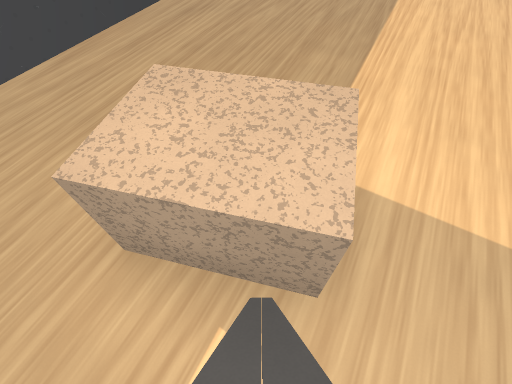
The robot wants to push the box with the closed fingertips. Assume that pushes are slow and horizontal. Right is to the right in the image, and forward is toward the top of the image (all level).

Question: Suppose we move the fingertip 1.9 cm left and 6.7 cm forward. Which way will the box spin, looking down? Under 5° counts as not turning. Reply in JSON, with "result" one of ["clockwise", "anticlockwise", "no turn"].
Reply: {"result": "no turn"}

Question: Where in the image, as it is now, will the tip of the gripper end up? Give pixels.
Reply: (223, 164)

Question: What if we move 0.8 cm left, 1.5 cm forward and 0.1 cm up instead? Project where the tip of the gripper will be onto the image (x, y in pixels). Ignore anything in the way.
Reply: (240, 263)
